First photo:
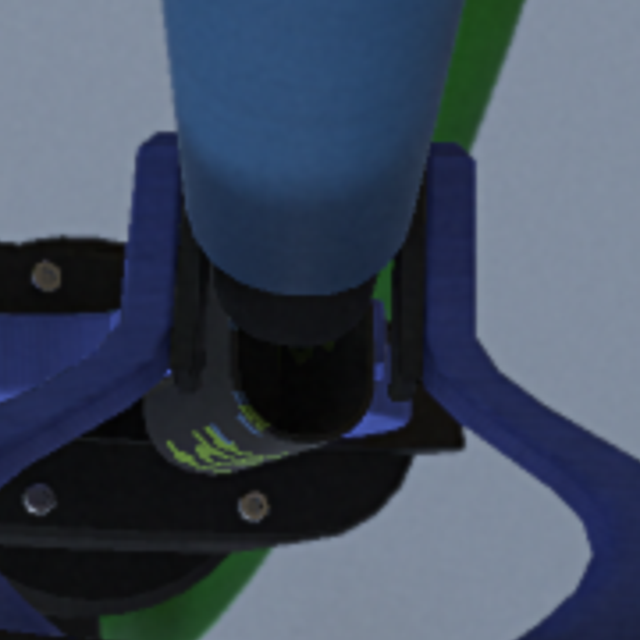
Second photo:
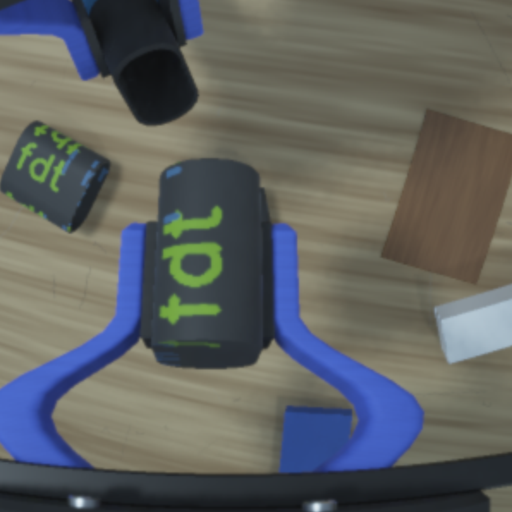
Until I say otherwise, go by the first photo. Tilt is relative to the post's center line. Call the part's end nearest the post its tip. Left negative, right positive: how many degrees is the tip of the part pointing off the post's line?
22.5°

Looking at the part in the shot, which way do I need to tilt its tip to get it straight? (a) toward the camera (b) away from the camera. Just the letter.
b

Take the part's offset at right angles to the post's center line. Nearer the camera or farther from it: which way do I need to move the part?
Farther from it.

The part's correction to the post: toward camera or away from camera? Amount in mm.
Away from camera, 1.2 mm.

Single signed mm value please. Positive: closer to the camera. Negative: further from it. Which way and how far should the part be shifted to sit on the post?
-1.2

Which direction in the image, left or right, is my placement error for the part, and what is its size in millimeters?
Right, 0.7 mm

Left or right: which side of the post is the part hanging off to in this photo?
right
